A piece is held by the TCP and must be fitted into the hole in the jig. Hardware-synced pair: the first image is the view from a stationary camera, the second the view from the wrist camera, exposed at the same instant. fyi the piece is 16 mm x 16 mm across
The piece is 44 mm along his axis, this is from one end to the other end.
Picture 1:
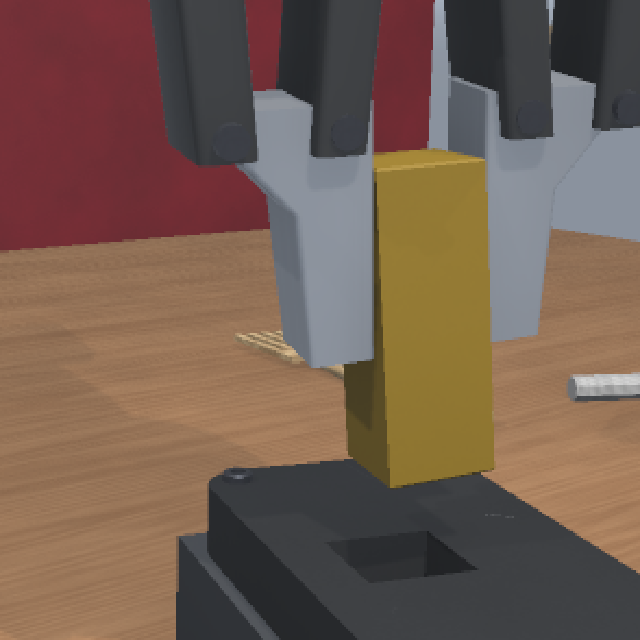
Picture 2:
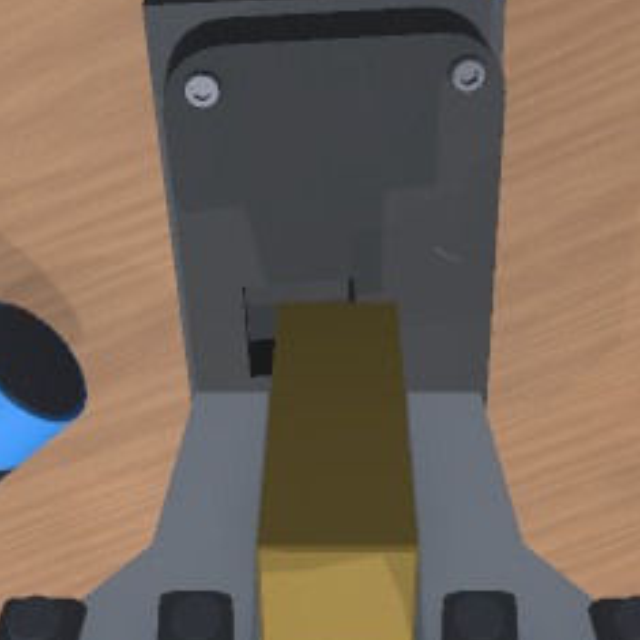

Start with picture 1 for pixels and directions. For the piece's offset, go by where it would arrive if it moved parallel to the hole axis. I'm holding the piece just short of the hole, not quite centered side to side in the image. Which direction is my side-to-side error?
Rightward.
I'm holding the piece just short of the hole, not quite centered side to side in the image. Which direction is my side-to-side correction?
Leftward.
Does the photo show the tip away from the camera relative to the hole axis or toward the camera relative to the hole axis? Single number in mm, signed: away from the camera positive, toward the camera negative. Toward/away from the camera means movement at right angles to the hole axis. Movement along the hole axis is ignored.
6
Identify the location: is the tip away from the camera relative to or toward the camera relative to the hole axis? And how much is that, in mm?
6 mm away
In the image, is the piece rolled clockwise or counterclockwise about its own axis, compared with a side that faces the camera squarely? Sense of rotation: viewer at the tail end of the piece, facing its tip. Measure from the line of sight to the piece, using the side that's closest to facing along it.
counterclockwise
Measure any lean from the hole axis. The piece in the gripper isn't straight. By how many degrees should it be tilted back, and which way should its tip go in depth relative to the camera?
2°, tip toward the camera
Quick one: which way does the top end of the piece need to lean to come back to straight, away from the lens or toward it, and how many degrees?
Away from the lens, 2°
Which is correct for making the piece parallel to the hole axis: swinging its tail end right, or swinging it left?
right
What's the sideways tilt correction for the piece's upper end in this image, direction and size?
Right, 5°
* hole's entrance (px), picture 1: (399, 555)
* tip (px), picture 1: (419, 464)
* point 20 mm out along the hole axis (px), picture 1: (406, 418)
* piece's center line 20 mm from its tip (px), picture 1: (414, 328)
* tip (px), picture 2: (337, 349)
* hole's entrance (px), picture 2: (301, 329)
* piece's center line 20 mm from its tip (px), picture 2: (337, 446)
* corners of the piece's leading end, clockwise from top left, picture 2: (278, 301), (397, 301), (393, 395), (281, 395)
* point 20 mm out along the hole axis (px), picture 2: (310, 414)
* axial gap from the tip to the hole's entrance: 12 mm
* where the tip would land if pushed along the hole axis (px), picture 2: (330, 303)
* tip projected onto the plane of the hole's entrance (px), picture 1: (416, 542)
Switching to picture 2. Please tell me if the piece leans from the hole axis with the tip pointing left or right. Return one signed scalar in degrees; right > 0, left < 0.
5
